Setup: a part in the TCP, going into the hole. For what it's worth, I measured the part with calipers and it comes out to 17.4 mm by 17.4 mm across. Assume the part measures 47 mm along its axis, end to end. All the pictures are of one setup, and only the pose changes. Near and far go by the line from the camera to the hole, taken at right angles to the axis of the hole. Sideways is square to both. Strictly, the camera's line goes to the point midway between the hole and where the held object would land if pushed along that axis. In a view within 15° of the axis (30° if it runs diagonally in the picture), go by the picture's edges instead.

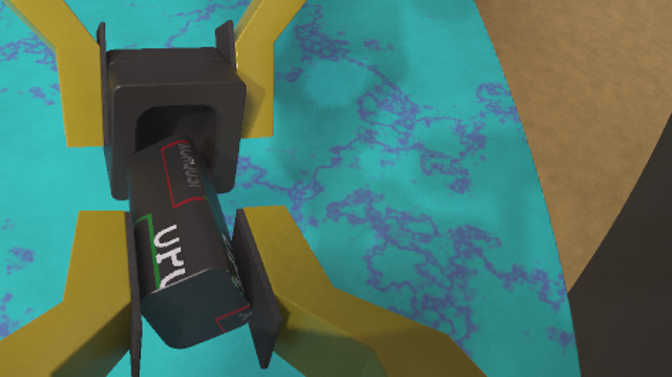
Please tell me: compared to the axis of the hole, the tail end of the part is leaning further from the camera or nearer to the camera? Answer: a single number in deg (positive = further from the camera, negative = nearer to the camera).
-2
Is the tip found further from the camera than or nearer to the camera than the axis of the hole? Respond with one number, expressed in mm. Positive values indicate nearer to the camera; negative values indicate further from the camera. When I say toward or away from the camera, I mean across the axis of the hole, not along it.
-5

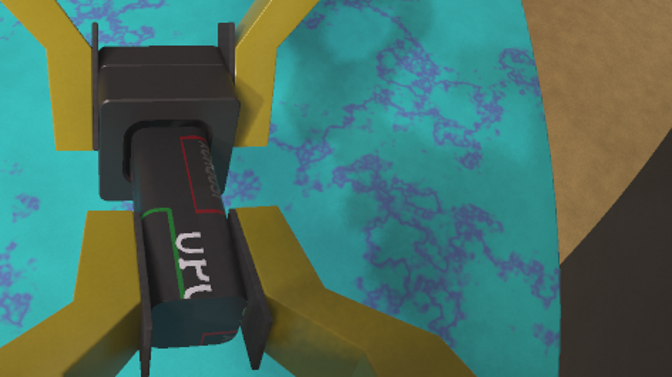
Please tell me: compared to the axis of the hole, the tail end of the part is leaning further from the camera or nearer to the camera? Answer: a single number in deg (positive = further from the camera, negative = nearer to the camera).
0
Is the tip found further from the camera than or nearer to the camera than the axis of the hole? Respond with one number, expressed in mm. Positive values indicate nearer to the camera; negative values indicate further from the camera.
0

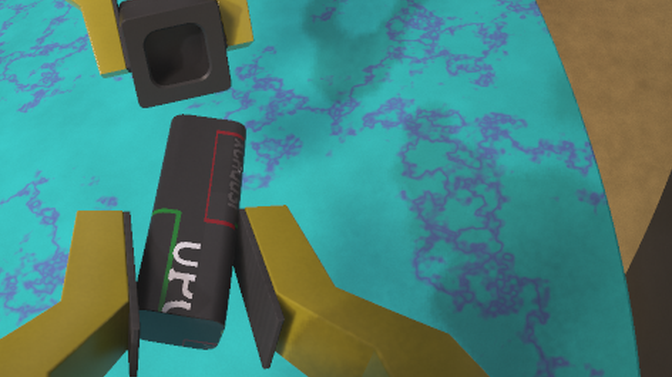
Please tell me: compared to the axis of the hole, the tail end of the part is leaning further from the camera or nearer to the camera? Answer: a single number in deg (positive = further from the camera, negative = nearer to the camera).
+17
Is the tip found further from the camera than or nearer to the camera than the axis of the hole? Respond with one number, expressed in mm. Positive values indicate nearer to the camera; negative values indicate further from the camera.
0

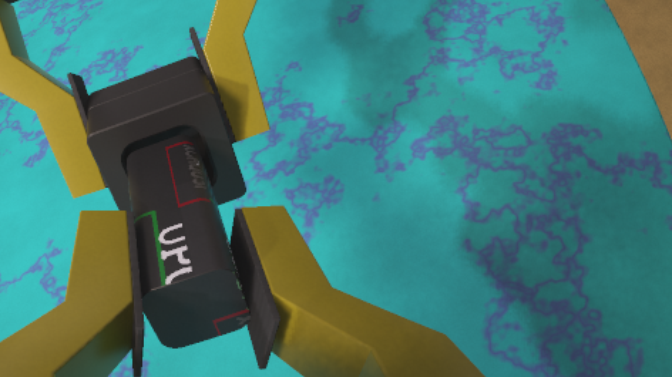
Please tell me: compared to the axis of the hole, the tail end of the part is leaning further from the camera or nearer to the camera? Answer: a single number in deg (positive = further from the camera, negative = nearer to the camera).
0
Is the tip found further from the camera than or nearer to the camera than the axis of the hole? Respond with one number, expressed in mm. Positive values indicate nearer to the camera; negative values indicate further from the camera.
0

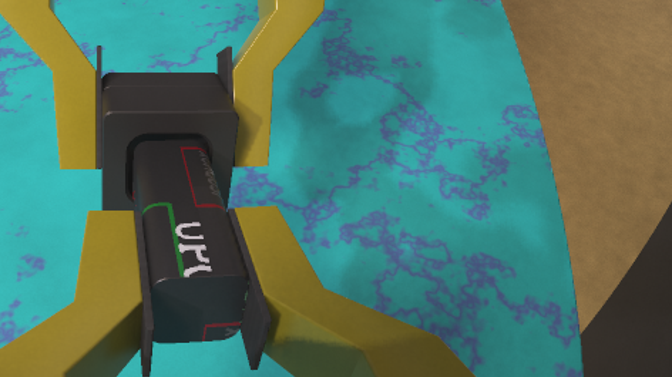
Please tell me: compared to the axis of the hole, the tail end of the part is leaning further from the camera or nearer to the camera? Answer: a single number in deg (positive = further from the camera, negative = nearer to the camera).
0
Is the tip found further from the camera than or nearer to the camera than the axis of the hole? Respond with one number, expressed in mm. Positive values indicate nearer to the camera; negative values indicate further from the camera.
0

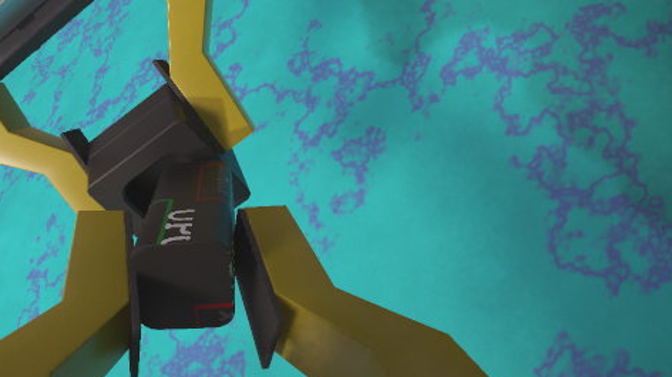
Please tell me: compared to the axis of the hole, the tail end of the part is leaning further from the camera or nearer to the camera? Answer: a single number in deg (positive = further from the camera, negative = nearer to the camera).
-17
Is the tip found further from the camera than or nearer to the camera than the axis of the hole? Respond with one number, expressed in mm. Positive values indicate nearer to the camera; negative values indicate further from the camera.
+3

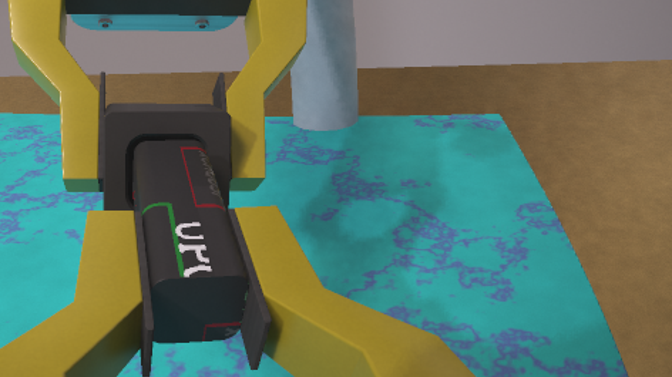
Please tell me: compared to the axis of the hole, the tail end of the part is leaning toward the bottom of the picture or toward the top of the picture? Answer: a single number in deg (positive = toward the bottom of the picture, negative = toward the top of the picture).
+21
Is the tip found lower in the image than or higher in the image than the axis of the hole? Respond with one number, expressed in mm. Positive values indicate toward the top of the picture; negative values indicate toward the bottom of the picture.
+2

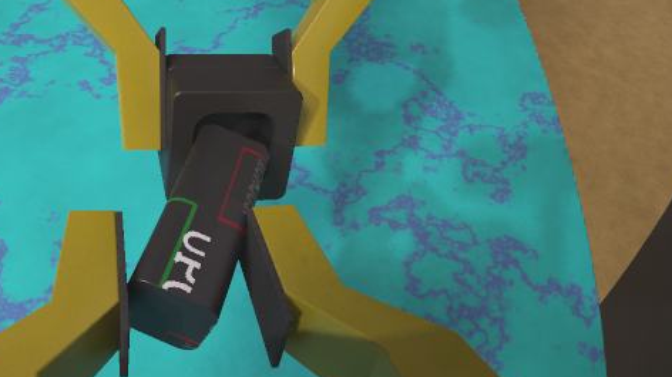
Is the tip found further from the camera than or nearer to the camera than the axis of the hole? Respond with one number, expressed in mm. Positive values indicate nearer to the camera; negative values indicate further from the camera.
+1
